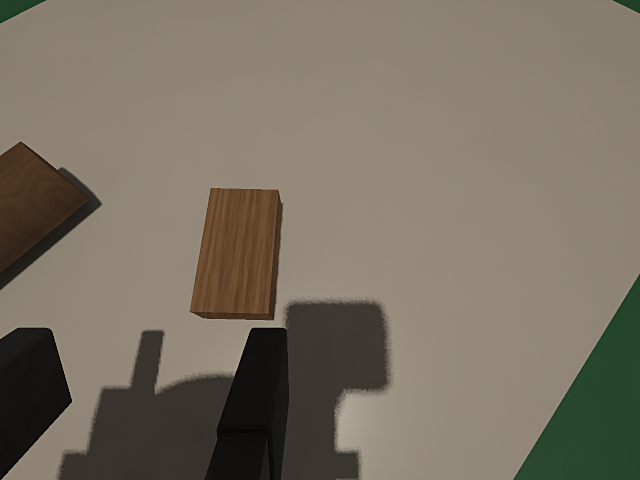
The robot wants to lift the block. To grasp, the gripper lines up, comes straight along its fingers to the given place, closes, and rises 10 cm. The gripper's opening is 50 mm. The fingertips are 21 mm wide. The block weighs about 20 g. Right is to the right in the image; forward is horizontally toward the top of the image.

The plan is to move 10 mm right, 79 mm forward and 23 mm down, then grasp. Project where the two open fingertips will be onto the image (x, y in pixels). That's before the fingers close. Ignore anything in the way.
(180, 167) and (299, 167)

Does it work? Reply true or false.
false
